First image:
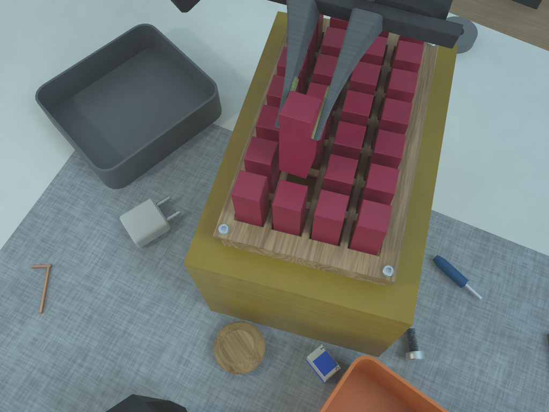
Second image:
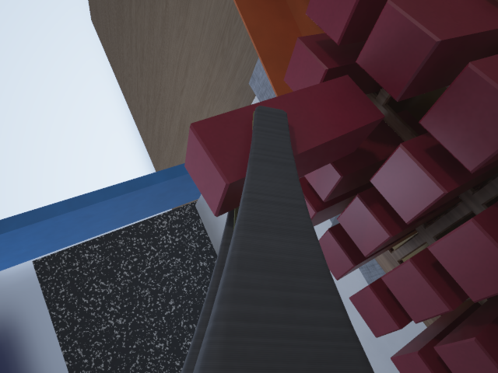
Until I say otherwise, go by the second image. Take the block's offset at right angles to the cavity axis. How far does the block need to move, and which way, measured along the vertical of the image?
3 mm toward the bottom
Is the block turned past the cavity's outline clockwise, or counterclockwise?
clockwise
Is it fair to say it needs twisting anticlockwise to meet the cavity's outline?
Yes
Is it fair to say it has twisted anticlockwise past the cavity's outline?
No
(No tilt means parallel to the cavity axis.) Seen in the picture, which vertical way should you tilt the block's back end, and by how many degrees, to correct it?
Up, 3°
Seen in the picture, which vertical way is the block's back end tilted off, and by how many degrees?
Down, 3°
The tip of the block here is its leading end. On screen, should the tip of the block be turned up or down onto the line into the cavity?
down
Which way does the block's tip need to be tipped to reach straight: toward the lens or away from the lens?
Toward the lens, by 2°.
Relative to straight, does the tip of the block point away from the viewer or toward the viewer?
away
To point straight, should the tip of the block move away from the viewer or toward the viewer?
toward
